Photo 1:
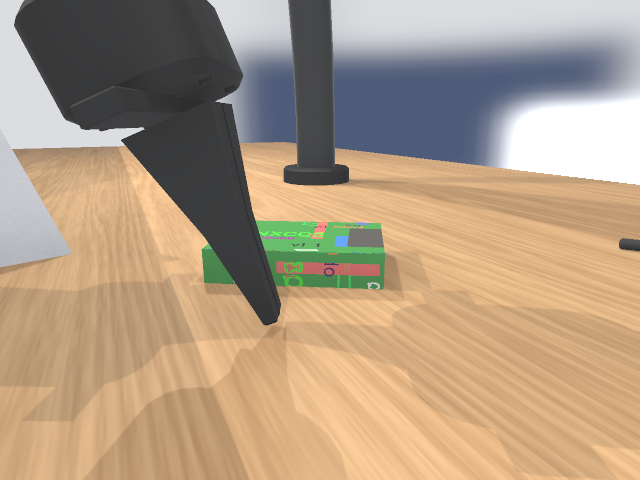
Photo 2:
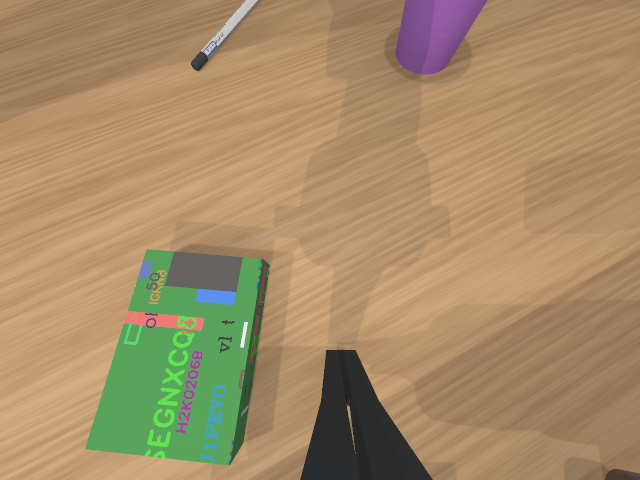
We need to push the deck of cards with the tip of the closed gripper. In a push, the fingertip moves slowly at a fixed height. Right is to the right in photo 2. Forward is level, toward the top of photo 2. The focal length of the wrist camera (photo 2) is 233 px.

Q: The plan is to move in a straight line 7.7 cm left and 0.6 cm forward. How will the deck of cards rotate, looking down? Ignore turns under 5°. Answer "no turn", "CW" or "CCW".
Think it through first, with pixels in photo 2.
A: The push goes from [340, 353] to [200, 340].
In photo 2, it goes mostly left.
The center of mass is at [192, 341]. Projected to the push's height, it's at [196, 340].
The push's line passes through the center of mass.
Pushing left, through the center of mass, slides it with almost no turn.
Answer: no turn

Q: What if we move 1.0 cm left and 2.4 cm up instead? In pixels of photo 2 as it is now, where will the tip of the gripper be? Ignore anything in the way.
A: [321, 363]
